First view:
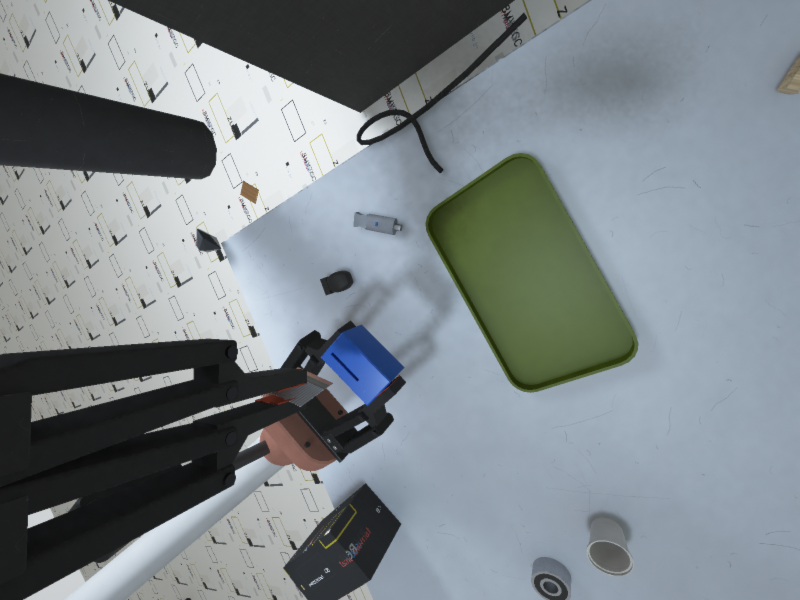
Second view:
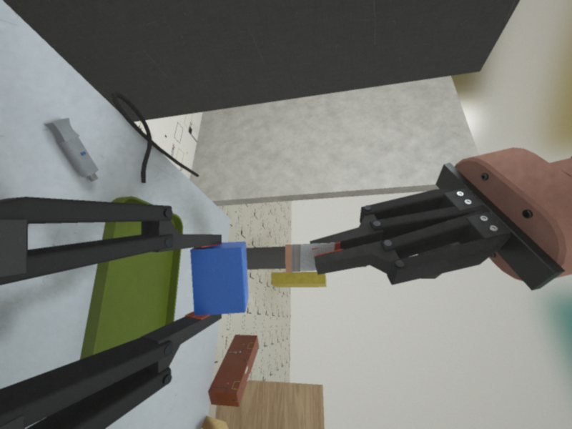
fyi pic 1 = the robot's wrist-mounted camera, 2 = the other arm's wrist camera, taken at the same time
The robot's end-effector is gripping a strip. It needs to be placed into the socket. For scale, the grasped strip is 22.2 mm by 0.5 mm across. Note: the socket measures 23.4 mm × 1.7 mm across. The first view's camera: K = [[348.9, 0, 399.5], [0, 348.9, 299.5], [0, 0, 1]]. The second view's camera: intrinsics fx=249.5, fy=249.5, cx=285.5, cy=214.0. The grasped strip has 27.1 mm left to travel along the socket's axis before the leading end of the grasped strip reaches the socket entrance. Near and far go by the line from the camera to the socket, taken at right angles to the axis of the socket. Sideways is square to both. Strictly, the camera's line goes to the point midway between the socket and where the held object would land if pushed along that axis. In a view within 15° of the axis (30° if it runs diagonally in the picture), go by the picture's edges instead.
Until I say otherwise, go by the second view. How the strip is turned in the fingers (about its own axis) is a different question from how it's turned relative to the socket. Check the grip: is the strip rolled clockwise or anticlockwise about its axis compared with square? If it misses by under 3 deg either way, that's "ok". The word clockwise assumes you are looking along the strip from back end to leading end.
clockwise
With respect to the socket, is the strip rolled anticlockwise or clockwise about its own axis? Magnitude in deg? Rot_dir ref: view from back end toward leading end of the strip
anticlockwise, 23.6 deg
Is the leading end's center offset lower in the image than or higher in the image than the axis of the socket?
higher
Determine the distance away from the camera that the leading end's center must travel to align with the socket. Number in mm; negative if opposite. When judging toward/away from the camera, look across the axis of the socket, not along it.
+3
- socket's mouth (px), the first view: (344, 366)
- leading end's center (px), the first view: (315, 375)
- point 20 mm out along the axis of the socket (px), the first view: (329, 376)
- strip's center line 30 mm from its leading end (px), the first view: (282, 394)
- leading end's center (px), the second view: (285, 258)
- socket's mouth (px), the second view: (244, 268)
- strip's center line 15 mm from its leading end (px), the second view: (307, 257)
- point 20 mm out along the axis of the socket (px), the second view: (274, 266)
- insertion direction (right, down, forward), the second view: [-1.00, 0.04, -0.06]
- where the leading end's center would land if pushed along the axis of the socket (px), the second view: (244, 260)
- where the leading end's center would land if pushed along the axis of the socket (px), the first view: (336, 362)
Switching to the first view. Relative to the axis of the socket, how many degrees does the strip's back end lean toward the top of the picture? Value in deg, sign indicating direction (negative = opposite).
-0.6
